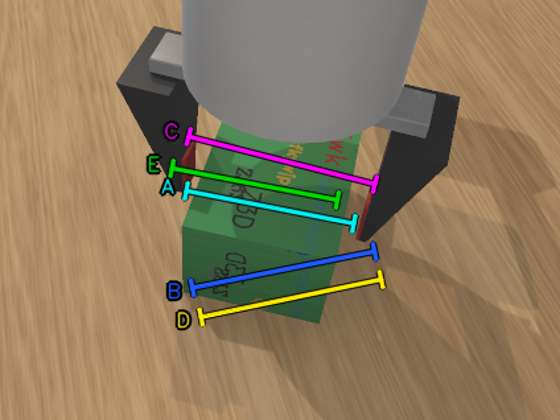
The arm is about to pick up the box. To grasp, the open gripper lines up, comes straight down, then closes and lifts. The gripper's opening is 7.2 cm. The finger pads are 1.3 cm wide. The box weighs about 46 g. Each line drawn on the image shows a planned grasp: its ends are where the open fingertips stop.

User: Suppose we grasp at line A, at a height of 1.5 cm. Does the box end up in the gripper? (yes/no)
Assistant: yes
